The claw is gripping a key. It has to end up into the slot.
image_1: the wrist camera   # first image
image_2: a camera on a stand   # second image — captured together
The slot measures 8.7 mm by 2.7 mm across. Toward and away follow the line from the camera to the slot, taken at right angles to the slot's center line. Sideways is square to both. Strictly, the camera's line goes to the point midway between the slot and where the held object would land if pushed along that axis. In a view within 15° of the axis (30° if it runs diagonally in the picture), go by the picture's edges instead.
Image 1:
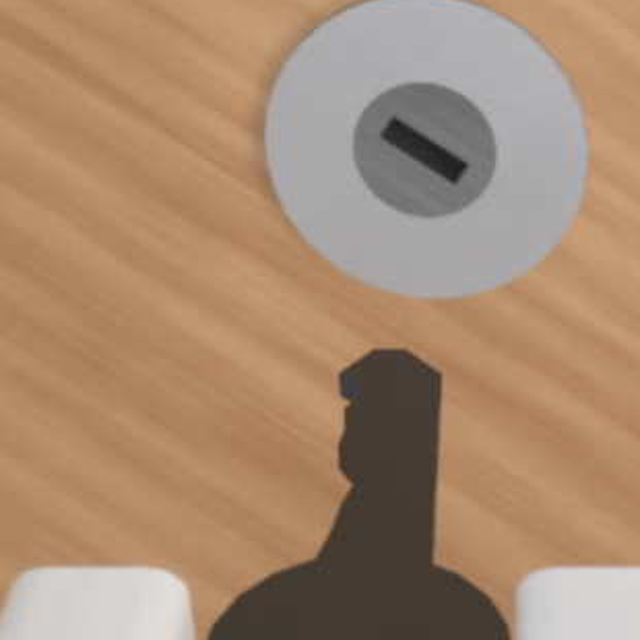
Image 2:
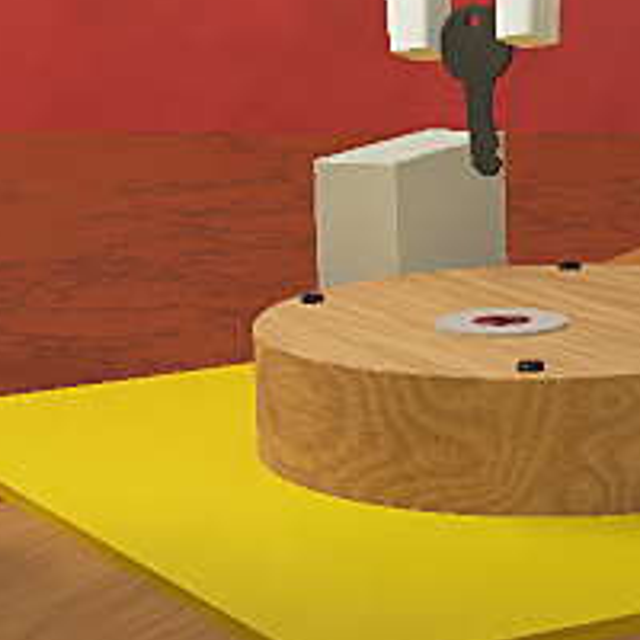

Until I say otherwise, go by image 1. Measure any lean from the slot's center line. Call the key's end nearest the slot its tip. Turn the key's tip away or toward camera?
away

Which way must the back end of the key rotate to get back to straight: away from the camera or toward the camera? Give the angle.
Toward the camera, 2°

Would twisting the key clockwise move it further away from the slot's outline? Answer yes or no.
No

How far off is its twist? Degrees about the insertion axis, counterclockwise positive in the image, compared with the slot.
+32

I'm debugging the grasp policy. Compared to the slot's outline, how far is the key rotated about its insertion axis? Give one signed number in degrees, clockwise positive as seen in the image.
-32°

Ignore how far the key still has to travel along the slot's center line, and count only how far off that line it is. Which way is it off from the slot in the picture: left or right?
Right

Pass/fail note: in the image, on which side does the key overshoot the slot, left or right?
Right

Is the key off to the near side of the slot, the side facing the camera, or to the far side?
far

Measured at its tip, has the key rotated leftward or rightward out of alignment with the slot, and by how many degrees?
Leftward, 9°

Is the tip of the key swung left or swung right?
It's swung left.

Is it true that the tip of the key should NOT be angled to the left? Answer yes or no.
yes
